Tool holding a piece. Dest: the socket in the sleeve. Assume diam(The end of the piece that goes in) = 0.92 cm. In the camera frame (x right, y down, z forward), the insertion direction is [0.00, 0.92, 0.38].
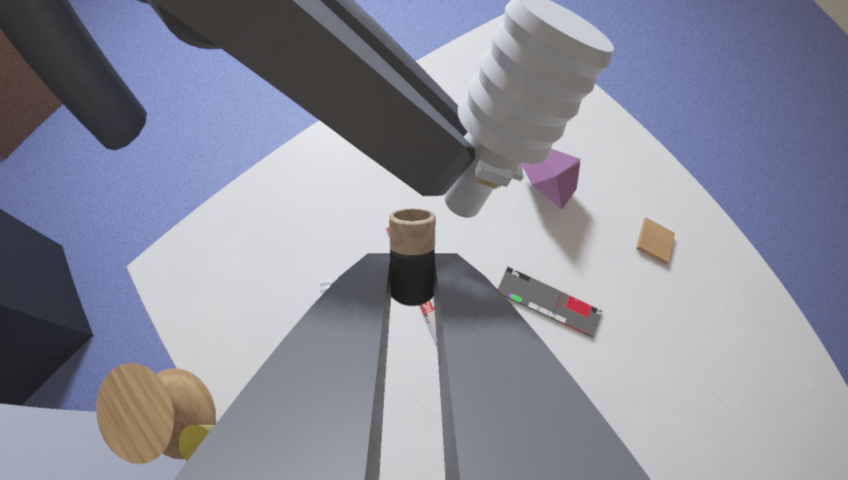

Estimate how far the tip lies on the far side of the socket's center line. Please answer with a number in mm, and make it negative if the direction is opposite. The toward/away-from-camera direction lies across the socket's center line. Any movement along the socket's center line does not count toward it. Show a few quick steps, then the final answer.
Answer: Tip at [461, 203], socket at [412, 215]
Gap along the axis ≈ 4.5 mm
Pushed straight in, it lands at [460, 221]
Its miss has a component of 5.3 px to the near side
Scale that way ≈ 1.33 px/mm
Offset = 5.3 / 1.33 = 4.0 mm
Final answer: -4.0

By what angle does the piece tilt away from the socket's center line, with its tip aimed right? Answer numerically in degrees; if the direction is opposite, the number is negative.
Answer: -19

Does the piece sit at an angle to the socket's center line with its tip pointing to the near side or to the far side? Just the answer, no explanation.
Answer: far side
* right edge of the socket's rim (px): [431, 215]
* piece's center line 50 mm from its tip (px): [566, 20]
